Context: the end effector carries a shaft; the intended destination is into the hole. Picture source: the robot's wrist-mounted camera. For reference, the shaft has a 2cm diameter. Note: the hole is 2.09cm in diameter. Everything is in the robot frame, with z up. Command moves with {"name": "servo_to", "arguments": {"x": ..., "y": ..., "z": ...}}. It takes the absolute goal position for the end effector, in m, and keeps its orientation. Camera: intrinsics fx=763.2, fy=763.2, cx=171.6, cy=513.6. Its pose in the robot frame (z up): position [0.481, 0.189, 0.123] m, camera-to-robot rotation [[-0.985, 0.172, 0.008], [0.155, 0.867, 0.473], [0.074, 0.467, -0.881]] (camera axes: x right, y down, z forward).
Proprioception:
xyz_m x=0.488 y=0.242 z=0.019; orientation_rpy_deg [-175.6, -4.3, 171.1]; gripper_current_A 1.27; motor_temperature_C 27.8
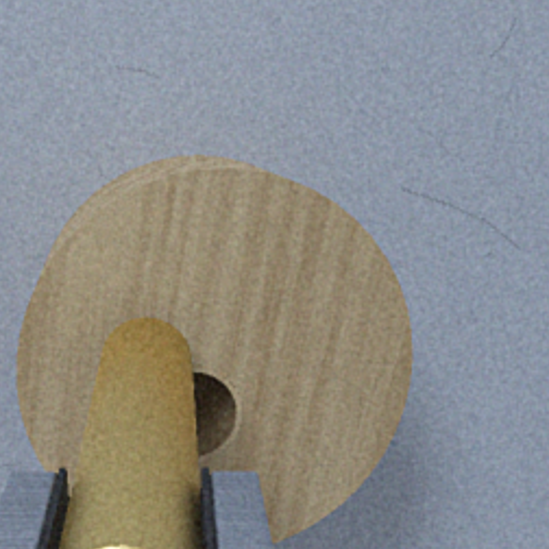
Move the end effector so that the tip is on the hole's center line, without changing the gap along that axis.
{"name": "servo_to", "arguments": {"x": 0.480, "y": 0.257, "z": 0.019}}
